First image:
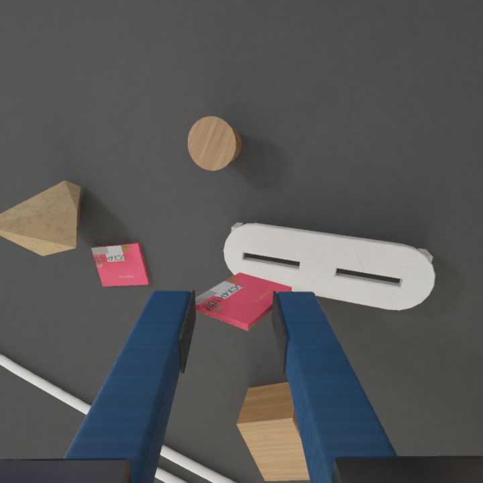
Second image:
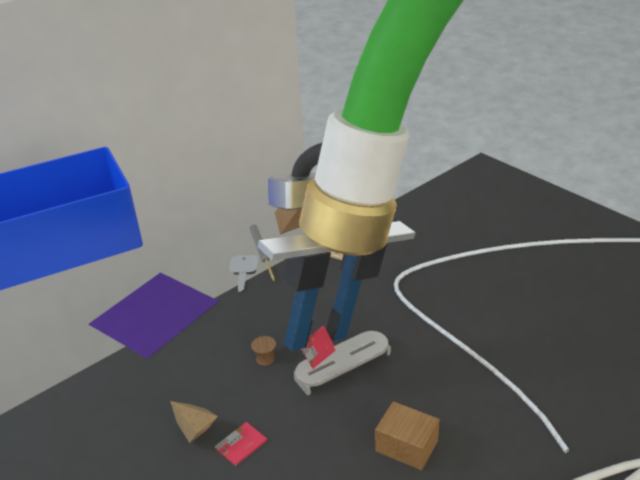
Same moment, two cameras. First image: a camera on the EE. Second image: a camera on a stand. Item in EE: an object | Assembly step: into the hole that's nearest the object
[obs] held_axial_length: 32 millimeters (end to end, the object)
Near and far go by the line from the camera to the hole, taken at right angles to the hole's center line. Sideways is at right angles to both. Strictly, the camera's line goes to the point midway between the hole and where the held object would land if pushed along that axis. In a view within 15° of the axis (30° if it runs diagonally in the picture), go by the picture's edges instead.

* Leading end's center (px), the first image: [264, 281]
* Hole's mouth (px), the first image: [270, 261]
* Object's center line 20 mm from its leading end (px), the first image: [237, 300]
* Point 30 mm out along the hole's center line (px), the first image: [254, 291]
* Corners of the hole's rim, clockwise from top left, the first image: [243, 252], [300, 262], [299, 269], [242, 259]
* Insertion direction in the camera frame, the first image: [0.27, -0.29, 0.92]
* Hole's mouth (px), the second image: [321, 367]
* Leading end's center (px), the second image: [323, 359]
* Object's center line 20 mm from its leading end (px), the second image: [316, 344]
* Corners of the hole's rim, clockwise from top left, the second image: [307, 372], [333, 359], [335, 362], [309, 374]
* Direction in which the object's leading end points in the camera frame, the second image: [0.30, 0.67, 0.68]
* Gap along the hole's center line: 12.4 mm
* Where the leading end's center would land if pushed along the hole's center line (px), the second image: [324, 370]
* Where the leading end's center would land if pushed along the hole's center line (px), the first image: [270, 269]

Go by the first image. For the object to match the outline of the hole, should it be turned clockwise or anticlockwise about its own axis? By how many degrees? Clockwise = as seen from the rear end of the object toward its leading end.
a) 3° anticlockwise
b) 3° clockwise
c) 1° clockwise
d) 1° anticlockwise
b

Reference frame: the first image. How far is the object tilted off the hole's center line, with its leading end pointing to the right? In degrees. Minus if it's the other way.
+16

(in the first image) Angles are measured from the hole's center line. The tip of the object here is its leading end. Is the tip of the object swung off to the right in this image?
Yes.

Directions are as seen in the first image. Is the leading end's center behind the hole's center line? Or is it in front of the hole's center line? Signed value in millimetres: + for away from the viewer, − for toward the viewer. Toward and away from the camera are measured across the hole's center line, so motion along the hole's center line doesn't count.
+3.8

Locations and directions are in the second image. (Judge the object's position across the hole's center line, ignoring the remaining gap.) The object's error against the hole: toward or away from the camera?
Toward

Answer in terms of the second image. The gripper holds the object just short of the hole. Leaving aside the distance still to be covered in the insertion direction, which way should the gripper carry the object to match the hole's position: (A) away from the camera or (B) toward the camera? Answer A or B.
A
